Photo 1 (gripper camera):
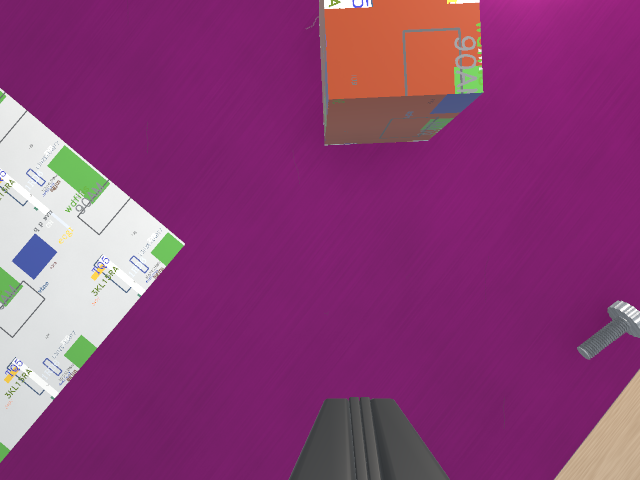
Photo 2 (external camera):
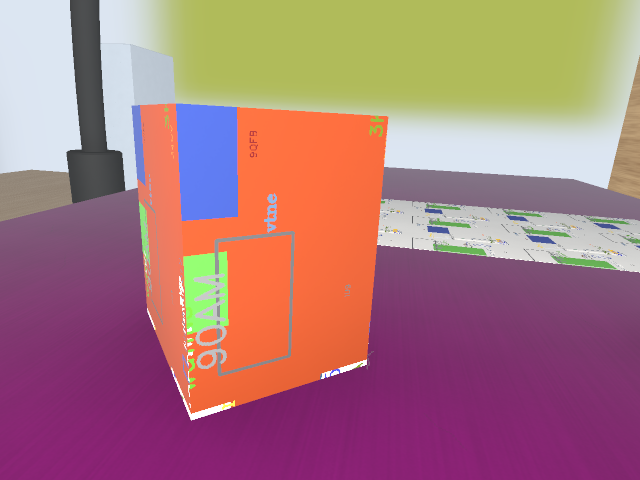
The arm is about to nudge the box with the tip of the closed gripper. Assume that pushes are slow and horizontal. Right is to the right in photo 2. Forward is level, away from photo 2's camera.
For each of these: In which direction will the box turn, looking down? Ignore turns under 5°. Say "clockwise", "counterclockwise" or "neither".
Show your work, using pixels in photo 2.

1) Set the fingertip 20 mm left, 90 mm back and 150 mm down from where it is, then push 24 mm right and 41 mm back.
Center of mass: [245, 231]
Path: [141, 230] to [158, 257]
Looking along the push, its line passes 30 mm right of the center of mass.
Pushing on the right turns it counterclockwise.
Answer: counterclockwise
